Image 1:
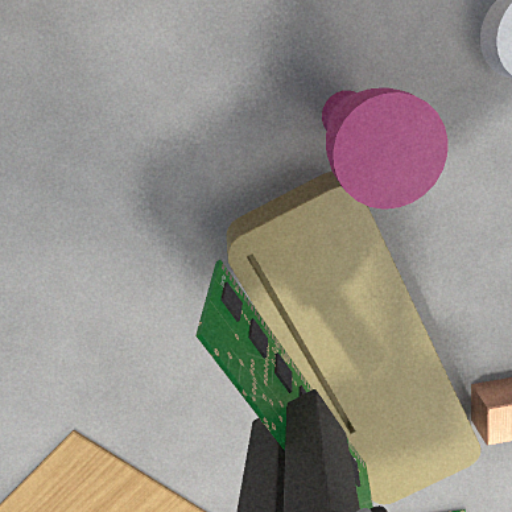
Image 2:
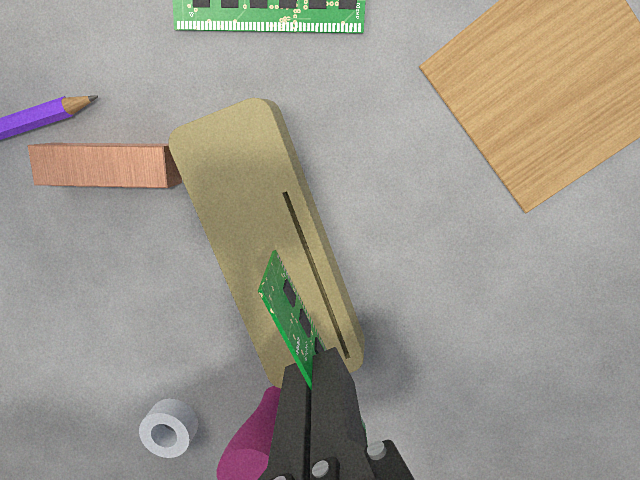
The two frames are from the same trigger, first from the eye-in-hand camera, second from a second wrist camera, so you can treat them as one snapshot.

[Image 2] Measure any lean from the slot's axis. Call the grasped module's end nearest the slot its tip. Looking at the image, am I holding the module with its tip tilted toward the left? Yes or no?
Yes
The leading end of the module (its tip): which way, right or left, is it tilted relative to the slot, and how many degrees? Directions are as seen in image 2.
Left, 6.4°
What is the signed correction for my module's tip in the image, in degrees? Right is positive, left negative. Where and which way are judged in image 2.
6.4°
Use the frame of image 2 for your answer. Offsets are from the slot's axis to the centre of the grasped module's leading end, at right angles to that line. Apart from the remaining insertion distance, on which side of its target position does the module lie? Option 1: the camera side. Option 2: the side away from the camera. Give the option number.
2
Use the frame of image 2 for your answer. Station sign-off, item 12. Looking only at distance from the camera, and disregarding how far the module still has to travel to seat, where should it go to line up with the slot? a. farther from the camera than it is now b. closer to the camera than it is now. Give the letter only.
b
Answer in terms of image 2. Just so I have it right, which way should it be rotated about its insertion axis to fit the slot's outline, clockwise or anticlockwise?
Clockwise
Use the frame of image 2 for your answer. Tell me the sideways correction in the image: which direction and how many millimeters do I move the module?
Left, 10.3 mm
